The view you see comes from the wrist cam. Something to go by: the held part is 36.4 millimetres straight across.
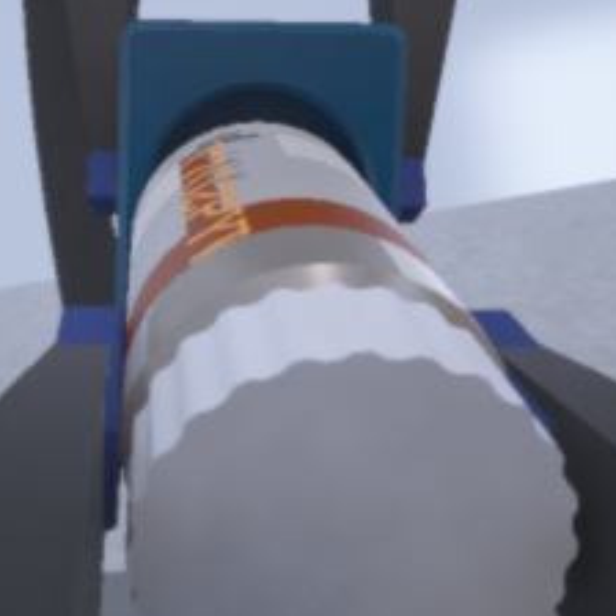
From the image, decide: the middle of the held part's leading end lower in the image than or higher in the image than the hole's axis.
lower
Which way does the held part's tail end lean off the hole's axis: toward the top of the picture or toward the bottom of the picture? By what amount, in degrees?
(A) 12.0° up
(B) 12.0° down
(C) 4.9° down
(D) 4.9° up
B
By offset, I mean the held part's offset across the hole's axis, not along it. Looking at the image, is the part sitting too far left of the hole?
Yes
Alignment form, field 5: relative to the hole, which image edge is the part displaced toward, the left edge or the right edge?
Left edge
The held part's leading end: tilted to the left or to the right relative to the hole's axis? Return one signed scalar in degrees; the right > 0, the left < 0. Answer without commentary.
-4.3
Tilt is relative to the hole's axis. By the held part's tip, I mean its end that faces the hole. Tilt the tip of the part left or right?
Right
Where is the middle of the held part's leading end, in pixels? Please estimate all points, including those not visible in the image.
[251, 236]
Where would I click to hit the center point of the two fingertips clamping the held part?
[285, 351]
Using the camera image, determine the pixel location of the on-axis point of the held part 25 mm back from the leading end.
[273, 306]
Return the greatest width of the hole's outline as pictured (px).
223
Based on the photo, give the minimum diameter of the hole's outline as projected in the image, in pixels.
219
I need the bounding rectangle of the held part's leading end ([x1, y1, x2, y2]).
[146, 133, 357, 331]
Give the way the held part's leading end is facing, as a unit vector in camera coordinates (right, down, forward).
[-0.02, -0.30, 0.95]
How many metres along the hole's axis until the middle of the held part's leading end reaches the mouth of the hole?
Unclear from nearly end-on: roughly 0.004 to 0.020 m. A look from the side would settle it.
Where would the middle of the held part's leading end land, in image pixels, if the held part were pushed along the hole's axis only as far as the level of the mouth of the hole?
[248, 222]
